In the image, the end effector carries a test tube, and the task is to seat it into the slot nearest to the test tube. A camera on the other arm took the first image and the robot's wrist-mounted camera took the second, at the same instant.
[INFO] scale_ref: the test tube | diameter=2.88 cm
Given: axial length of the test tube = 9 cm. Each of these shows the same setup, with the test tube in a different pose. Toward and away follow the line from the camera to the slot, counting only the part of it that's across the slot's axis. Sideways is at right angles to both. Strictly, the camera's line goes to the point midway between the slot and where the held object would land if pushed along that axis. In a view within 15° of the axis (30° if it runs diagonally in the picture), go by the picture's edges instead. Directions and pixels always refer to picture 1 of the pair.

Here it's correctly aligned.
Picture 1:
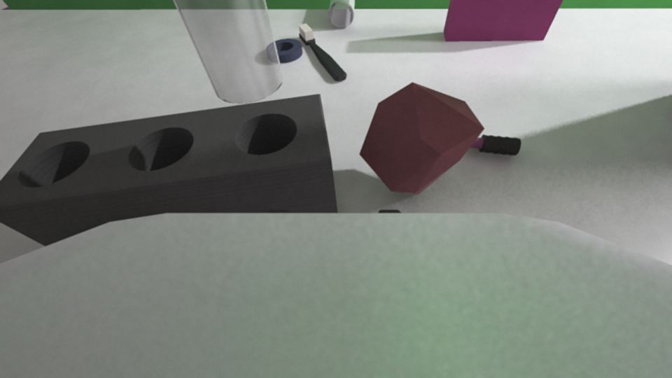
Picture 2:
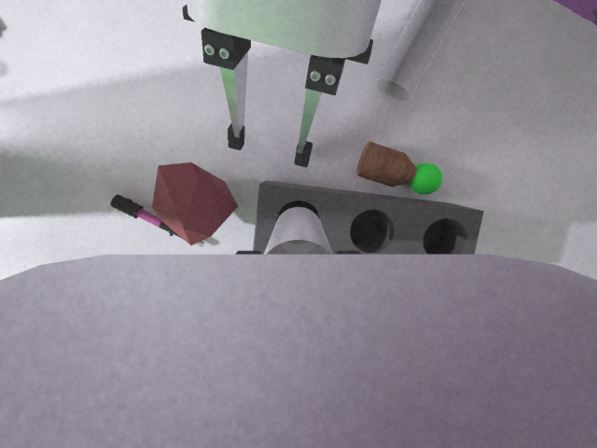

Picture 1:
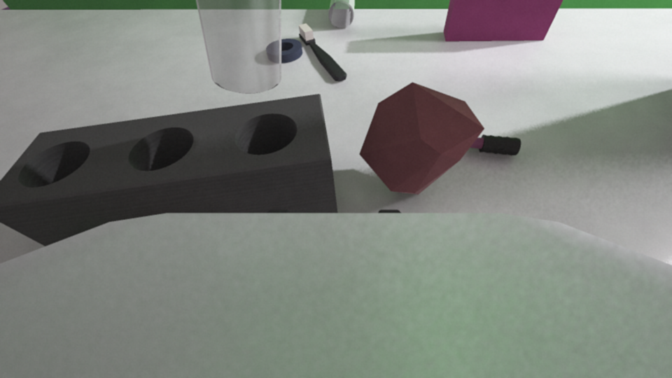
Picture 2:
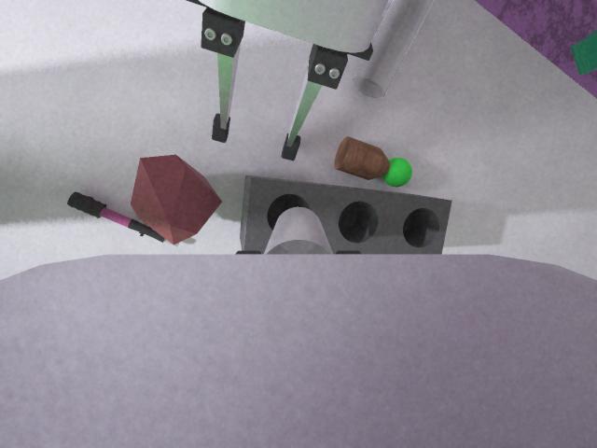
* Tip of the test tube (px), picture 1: (247, 77)
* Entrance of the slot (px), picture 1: (266, 132)
